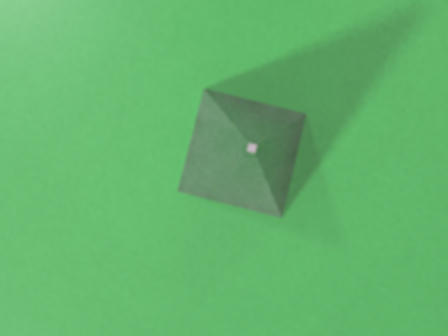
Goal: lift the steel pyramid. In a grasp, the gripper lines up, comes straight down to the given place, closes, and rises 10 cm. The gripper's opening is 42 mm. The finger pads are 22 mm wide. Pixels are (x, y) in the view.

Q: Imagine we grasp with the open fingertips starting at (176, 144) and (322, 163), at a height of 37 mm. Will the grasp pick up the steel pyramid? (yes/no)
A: yes
